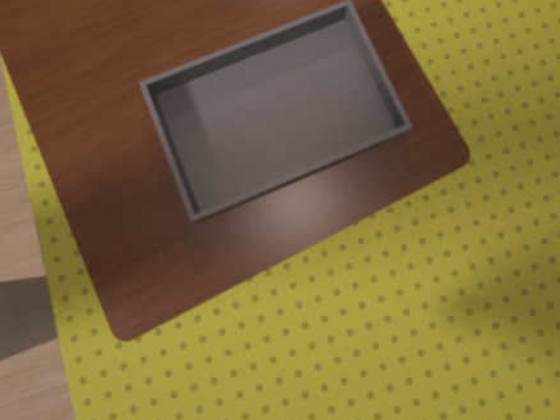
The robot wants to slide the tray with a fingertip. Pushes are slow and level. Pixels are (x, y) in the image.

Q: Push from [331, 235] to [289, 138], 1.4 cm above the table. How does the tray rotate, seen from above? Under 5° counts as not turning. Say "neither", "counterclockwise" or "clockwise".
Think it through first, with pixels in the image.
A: In the image, it goes mostly up.
The center of mass is at [276, 111].
The push's line passes through the center of mass.
Pushing up, through the center of mass, slides it with almost no turn.
Answer: neither
